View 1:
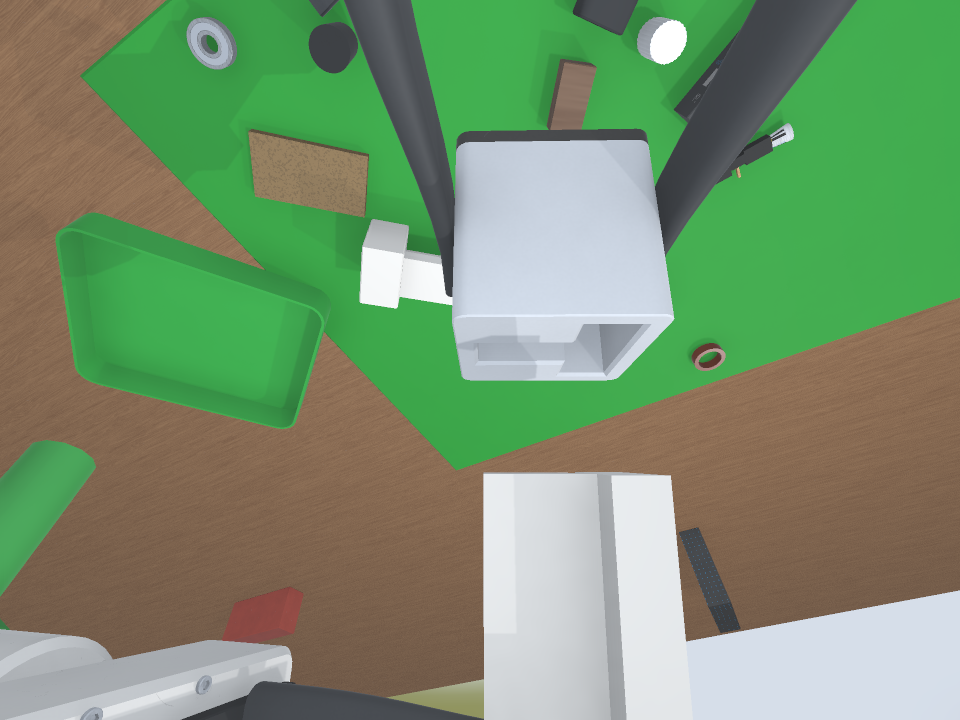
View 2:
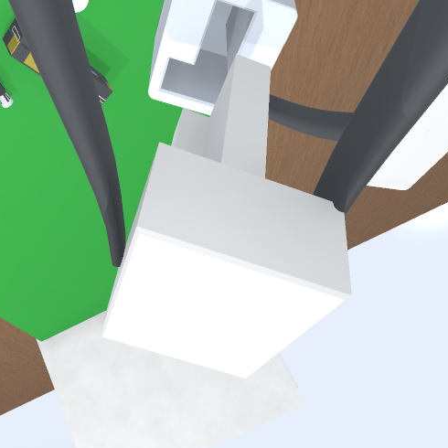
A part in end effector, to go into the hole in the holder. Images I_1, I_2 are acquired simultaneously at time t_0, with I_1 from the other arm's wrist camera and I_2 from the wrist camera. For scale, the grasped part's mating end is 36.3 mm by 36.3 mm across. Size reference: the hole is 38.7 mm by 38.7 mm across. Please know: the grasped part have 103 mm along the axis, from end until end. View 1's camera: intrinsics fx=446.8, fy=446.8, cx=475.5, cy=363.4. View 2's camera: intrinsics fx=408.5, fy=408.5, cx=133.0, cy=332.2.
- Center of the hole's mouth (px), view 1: (549, 354)
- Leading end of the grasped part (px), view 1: (561, 473)
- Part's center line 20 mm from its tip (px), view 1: (564, 565)
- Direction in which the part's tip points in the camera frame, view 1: [0.00, -0.98, 0.22]
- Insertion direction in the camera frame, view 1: [0.01, -0.95, 0.32]
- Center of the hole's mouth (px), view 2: (216, 58)
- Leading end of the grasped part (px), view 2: (231, 107)
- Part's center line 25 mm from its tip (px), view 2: (226, 146)
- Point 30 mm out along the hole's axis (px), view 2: (216, 99)
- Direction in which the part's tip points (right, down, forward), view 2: [0.20, -0.84, 0.50]
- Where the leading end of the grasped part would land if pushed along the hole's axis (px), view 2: (229, 63)
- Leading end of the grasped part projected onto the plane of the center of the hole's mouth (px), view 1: (554, 346)
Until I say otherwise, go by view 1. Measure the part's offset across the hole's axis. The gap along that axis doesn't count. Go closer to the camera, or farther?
Farther.
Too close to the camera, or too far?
Too close.
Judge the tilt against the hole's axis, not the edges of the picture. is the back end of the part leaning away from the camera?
yes
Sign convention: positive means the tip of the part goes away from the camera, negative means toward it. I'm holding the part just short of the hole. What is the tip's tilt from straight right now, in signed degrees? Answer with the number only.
-6
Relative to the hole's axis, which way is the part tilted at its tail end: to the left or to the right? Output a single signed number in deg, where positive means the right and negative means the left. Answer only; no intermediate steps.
-1
